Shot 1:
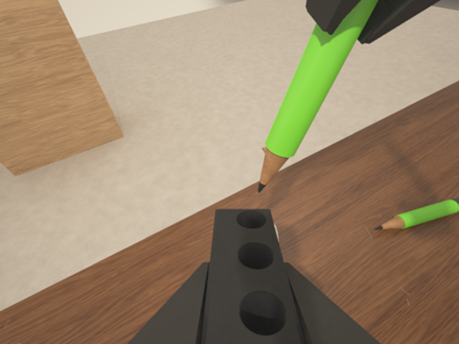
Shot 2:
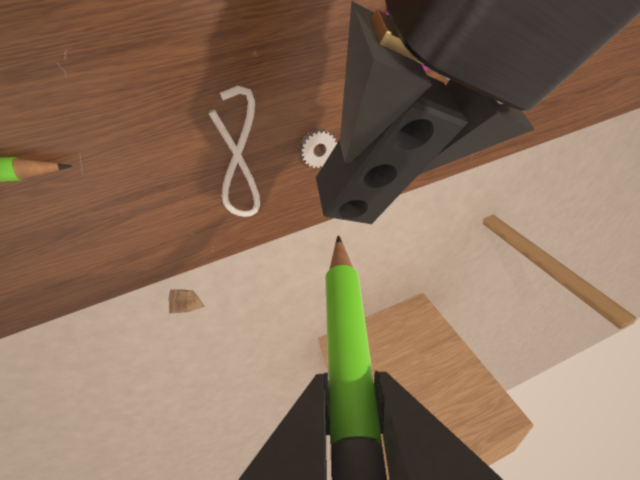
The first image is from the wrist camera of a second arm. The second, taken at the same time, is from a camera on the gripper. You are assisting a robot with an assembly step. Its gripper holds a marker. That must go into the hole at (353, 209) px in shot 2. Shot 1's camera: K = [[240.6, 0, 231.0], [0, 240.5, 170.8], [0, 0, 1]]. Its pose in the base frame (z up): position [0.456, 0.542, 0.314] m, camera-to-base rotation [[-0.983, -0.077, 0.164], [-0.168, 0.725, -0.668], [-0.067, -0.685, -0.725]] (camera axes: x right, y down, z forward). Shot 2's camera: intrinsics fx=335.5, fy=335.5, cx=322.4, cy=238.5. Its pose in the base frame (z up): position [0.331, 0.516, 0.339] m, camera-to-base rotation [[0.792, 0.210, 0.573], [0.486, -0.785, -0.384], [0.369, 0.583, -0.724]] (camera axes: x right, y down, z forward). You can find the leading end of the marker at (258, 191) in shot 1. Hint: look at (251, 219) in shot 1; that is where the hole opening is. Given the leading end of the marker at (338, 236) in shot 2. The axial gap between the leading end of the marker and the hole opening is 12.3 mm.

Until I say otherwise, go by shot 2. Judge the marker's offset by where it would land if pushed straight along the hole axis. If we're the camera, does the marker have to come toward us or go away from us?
toward us
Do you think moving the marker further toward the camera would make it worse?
No
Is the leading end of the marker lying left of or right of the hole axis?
Left
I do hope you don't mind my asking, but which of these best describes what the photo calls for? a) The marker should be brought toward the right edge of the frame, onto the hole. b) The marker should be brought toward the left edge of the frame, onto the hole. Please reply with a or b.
a
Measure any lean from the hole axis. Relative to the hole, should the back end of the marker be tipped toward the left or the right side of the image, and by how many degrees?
Toward the right side, 4 degrees
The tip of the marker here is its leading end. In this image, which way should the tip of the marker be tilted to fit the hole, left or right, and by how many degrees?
Left, 4 degrees
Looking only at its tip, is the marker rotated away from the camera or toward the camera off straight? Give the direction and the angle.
Away from the camera, 20°
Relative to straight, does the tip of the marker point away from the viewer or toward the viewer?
away
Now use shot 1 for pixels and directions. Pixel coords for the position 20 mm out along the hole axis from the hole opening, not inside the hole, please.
(252, 192)
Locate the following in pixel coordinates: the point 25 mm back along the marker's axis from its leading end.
(272, 163)
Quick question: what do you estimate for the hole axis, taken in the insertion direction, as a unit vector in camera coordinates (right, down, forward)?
[0.00, 0.91, 0.42]
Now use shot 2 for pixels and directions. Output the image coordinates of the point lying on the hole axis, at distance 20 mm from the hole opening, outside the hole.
(359, 235)
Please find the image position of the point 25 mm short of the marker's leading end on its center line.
(340, 262)
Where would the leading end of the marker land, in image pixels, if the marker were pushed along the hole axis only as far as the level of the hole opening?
(335, 221)
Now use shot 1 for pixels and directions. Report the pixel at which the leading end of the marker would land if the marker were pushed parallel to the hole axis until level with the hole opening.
(258, 206)
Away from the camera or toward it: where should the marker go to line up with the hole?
Toward it
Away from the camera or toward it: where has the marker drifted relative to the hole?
Away from it
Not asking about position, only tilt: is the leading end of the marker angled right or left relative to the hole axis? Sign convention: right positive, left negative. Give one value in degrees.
-17
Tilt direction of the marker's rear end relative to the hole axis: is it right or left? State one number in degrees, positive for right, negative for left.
+17
